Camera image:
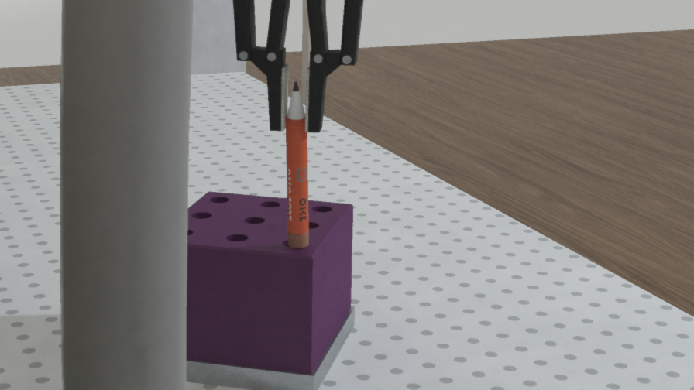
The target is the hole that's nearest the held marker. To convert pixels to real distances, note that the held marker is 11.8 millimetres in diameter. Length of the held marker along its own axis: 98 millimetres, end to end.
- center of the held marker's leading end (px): (298, 245)
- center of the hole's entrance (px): (293, 243)
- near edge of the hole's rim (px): (293, 247)
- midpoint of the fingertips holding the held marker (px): (296, 129)
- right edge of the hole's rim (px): (304, 243)
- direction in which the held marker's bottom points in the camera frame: [0.00, 0.91, 0.42]
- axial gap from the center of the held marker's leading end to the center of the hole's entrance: 0.8 mm
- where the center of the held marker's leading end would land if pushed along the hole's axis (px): (298, 246)
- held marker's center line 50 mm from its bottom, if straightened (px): (299, 160)
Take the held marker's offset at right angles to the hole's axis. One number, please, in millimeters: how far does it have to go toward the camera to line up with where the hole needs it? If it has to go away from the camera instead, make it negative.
-5.4 mm
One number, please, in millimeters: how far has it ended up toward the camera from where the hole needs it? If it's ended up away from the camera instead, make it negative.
+5.4 mm
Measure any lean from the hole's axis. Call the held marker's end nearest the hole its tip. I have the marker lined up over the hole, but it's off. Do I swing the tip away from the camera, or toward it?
Toward the camera.
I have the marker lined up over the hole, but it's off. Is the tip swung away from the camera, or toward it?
Away from the camera.
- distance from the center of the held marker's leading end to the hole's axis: 6.1 mm
